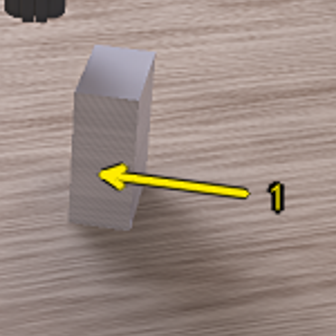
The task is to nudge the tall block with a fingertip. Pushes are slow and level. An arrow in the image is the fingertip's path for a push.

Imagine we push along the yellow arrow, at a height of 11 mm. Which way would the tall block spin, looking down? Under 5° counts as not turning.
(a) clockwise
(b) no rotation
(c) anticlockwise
c
